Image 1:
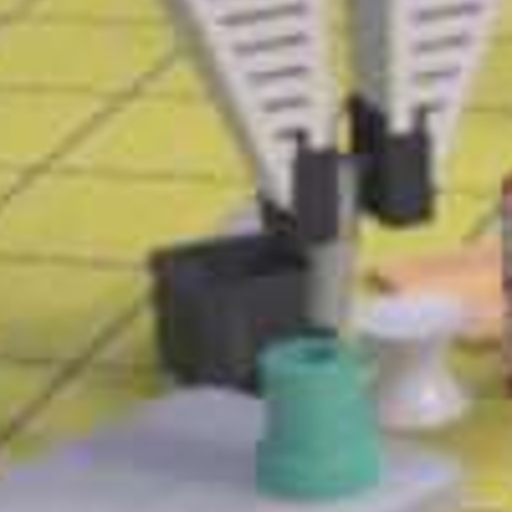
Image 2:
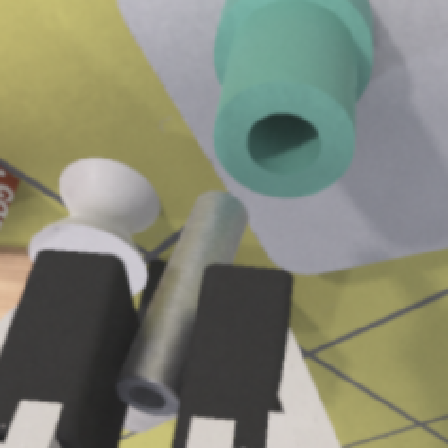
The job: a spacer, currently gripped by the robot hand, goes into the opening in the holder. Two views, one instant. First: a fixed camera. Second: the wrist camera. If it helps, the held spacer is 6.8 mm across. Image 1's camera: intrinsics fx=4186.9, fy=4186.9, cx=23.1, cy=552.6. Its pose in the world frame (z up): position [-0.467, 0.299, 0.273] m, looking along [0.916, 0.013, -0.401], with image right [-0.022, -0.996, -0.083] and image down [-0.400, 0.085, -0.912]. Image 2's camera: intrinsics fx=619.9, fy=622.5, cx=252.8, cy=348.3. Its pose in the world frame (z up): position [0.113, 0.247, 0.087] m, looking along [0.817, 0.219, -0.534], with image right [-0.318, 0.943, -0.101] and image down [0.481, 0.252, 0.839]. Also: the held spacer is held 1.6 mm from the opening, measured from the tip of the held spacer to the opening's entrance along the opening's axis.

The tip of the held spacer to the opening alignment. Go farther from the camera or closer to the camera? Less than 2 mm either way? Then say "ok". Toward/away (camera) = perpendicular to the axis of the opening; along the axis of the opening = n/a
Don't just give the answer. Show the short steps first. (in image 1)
Image 1: tip at (327, 319), opening at (311, 355)
Image 2: tip at (221, 213), opening at (283, 145)
Let g be the gap along the axis, d the offset away from image 1's camera, and s the offset to the right in image 1
s ≈ 3.0 mm
In image 1 it looks 5.7 mm out along the axis: 0.93 g + 0.36 d = 5.7
In image 2 it looks 8.7 mm out along the axis: 0.64 g + 0.73 d - 0.26 s = 8.7
Solving: g = 1.7 mm, d = 11.5 mm
Answer: Closer
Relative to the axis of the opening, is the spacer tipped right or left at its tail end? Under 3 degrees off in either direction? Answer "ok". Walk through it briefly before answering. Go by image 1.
Tip at (327, 319)
20 mm back along its center line: (339, 203)
If it were straight, that would be at (320, 202)
The difference has a component of 19.0 px right
At about 6.27 px/mm, that's 19.0 / 6.27 = 3.0 mm
Its tail end leans asin(3.0 / 20) = 9° that way, so its tip points left
Answer: Right
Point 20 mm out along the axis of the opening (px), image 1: (303, 237)
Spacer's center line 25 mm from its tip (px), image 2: (156, 376)
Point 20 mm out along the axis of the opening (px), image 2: (267, 286)
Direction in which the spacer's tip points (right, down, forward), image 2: [0.23, -0.78, 0.58]
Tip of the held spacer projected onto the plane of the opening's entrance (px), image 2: (223, 203)
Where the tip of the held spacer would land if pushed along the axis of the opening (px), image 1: (328, 328)
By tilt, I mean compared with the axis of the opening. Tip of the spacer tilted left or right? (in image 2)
Right
